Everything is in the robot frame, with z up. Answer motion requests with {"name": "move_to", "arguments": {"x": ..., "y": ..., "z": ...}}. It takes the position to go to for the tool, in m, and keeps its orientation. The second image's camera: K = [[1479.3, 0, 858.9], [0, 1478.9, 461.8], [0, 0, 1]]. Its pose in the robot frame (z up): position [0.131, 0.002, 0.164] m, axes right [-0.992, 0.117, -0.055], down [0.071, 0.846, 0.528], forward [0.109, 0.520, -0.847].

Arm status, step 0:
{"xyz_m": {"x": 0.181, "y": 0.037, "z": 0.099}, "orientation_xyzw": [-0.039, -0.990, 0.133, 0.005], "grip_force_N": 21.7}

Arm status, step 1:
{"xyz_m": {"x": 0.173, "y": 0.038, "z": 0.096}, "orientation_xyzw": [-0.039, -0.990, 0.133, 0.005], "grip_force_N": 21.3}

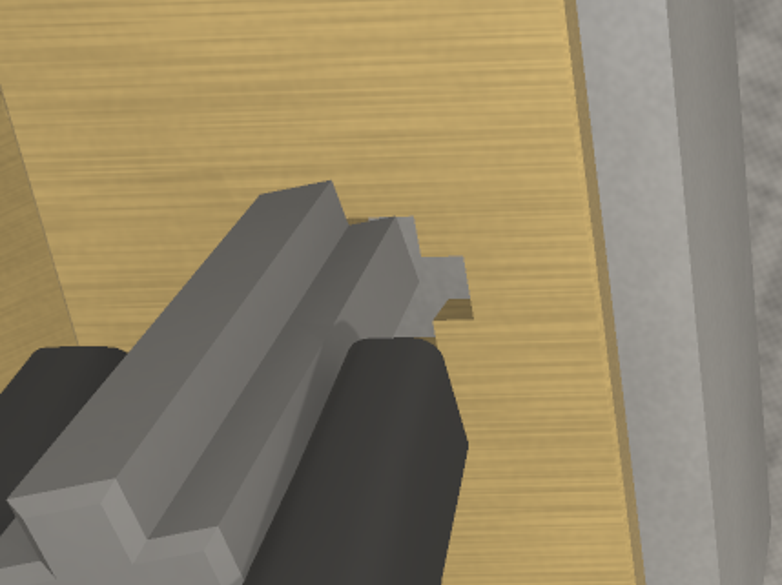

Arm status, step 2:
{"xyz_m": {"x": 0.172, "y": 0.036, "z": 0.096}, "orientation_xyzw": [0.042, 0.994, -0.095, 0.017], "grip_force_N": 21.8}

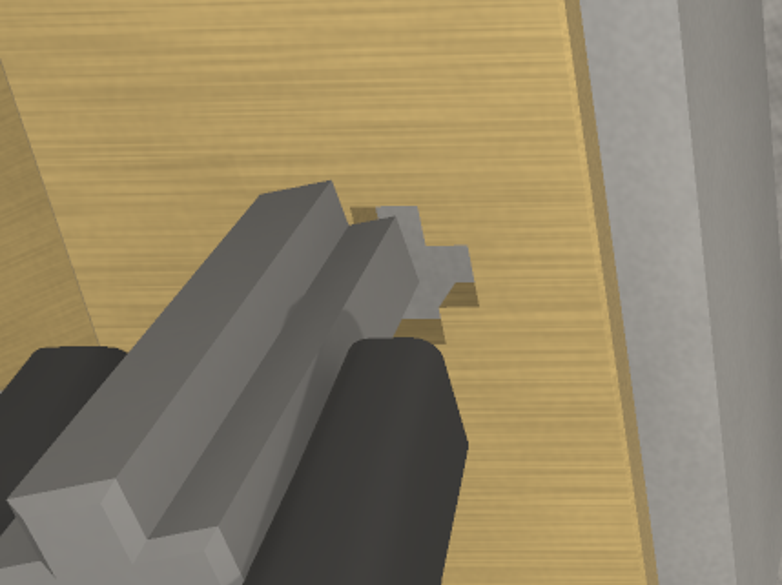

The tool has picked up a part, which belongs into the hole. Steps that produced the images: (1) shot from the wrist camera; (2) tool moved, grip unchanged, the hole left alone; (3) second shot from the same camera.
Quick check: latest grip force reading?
21.8 N
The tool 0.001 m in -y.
{"name": "move_to", "arguments": {"x": 0.172, "y": 0.035, "z": 0.096}}
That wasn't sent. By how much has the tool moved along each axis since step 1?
{"x": -0.001, "y": -0.002, "z": 0.000}
